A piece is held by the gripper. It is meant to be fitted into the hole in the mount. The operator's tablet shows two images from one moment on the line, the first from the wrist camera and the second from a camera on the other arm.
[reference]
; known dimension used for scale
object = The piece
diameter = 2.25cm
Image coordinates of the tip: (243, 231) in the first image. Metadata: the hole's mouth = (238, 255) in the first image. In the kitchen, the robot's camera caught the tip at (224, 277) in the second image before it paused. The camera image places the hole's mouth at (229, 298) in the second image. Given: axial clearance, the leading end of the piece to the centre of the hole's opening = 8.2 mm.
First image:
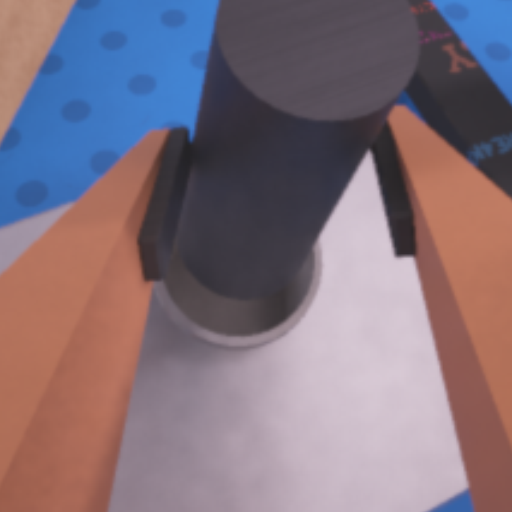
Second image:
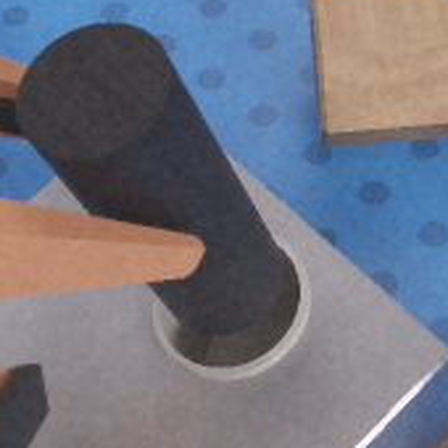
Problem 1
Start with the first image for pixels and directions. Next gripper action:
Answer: It's lined up and straight, so slide it straight in.
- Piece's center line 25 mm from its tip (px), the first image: (265, 172)
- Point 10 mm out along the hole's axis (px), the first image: (245, 236)
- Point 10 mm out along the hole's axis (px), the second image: (214, 277)
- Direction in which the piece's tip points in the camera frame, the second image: [0.17, 0.48, 0.86]
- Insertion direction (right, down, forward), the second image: [0.17, 0.48, 0.86]
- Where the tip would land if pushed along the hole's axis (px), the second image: (236, 295)
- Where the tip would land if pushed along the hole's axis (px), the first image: (237, 247)
